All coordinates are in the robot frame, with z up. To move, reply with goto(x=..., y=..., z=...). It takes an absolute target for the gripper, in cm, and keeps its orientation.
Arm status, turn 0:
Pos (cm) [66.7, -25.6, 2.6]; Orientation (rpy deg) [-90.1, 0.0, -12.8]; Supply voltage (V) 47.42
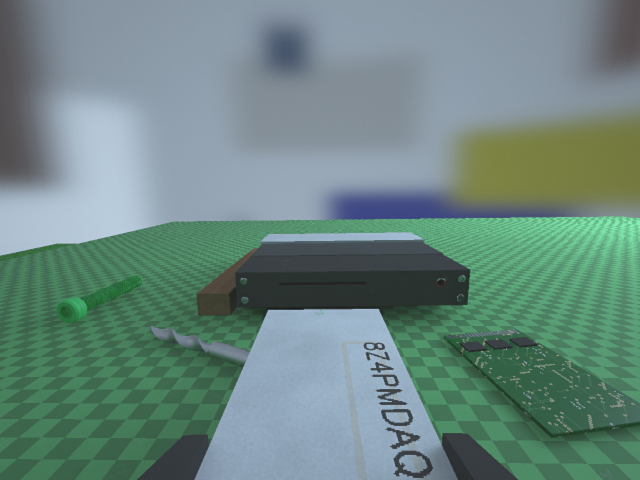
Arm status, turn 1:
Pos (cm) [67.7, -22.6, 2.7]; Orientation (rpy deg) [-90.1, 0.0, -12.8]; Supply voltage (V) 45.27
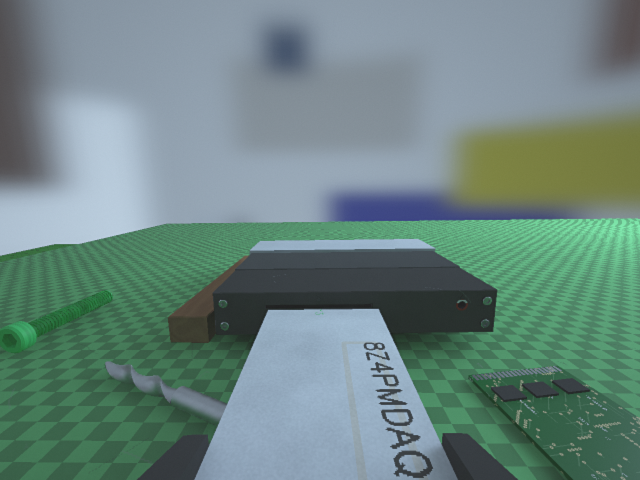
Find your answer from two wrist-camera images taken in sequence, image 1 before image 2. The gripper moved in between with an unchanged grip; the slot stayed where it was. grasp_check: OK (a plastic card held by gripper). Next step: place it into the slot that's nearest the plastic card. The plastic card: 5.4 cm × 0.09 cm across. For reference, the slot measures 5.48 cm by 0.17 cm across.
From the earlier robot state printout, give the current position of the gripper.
[67.7, -22.6, 2.7]

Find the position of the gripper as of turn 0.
[66.7, -25.6, 2.6]

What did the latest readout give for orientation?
[-90.1, 0.0, -12.8]
